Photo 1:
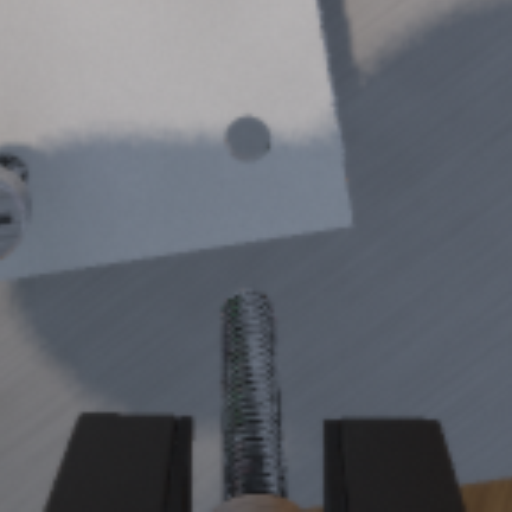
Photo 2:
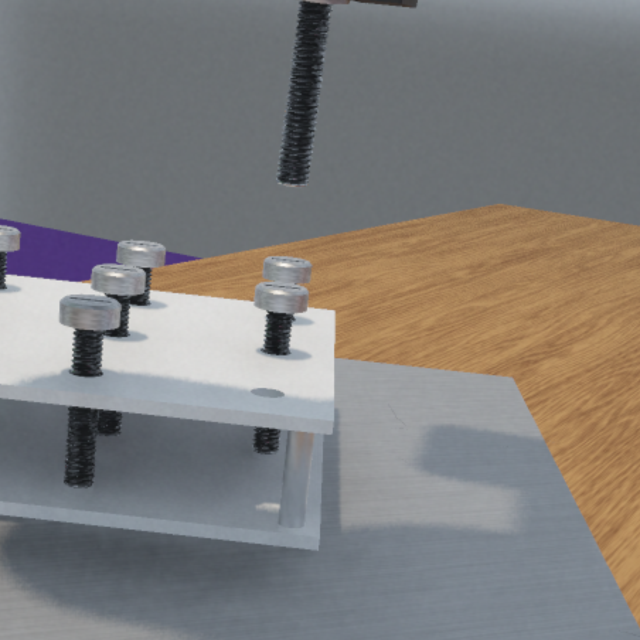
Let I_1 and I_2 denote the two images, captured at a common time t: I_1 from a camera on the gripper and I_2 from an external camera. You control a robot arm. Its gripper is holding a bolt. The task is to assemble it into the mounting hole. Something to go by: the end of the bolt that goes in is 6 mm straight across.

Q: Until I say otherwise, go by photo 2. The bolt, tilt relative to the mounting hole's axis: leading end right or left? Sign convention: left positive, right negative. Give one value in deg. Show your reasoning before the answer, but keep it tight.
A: Leading end at (291, 183)
30 mm back along its center line: (314, 10)
If it were straight, that would be at (310, 8)
The difference has a component of 4.6 px right
At about 5.86 px/mm, that's 4.6 / 5.86 = 0.8 mm
Its rear end leans asin(0.8 / 30) = 2° that way, so its leading end points left
=> 2

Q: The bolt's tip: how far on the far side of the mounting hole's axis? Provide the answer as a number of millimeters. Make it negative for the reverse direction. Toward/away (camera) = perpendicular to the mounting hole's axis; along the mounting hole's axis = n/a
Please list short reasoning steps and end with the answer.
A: Photo 2: leading end at (291, 183), mounting hole at (267, 392)
Photo 1: leading end at (247, 312), mounting hole at (248, 139)
Let g be the gap along the axis, d the offset away from photo 2's camera, and s the offset to the right in photo 2
s ≈ 0.4 mm
In photo 2 it looks 37.7 mm out along the axis: 0.97 g + 0.26 d = 37.7
In photo 1 it looks 17.8 mm out along the axis: 0.36 g - 0.9 d - 0.24 s = 17.8
Solving: g = 39.9 mm, d = -3.9 mm
=> -3.9

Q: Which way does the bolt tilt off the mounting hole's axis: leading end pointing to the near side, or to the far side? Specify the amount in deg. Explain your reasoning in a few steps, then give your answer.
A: If it were straight, the bolt would be seen about 84° from end-on
It's seen about 76° from end-on
Its rear end leans 84 - 76 = 8° to the near side, so its leading end points to the far side
=> 8 degrees to the far side

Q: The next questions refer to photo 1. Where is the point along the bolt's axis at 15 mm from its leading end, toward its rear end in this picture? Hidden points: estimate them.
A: (251, 410)

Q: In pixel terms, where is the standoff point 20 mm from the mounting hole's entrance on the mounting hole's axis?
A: (243, 200)

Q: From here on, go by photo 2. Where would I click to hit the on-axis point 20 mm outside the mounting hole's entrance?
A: (278, 289)

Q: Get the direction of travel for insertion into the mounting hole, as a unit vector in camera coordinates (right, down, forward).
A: [-0.10, 0.95, 0.28]

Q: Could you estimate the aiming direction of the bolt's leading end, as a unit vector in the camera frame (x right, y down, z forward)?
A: [-0.12, 0.90, 0.42]

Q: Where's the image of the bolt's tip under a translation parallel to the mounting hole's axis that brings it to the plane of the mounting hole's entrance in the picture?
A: (269, 398)

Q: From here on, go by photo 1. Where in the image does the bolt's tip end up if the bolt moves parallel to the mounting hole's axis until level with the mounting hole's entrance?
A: (255, 165)

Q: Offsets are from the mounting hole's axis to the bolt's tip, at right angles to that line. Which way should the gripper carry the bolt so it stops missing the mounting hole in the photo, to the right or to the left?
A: It should carry it to the left.

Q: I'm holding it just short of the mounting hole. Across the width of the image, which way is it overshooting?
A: To the right.
